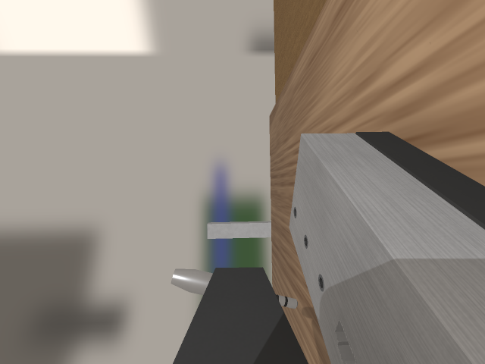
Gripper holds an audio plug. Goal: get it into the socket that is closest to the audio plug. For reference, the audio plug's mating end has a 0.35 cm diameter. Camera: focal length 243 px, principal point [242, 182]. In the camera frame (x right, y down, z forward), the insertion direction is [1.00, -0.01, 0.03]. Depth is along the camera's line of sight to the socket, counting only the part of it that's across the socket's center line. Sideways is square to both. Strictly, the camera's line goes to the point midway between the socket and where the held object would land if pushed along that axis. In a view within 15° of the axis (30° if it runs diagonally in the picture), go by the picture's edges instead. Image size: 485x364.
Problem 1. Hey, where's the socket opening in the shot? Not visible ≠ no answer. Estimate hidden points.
[321, 282]

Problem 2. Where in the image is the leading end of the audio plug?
[296, 304]

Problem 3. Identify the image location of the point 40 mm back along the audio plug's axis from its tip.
[193, 280]

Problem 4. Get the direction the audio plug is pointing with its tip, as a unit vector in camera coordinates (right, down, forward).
[0.96, 0.26, 0.10]

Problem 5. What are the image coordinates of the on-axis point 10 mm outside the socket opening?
[296, 283]

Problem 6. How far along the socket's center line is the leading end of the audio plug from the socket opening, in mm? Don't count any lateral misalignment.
11.5 mm

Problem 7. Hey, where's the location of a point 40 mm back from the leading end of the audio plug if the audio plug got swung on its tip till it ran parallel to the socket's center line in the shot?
[190, 307]

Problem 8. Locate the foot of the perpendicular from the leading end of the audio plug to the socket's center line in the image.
[293, 283]

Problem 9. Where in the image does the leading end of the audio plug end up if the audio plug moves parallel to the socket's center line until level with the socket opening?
[326, 303]

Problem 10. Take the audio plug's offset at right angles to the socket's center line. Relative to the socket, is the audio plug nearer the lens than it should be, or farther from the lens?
Nearer

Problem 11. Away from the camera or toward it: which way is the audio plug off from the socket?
toward

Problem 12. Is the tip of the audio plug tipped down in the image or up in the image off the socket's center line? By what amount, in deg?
Down, 13 degrees

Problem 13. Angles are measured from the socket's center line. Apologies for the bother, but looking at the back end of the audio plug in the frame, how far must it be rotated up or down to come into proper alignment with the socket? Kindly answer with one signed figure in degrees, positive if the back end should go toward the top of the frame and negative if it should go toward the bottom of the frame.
-13°

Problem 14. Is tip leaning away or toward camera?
away

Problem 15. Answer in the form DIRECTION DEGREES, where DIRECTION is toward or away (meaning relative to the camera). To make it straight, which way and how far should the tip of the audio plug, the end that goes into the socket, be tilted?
toward 10
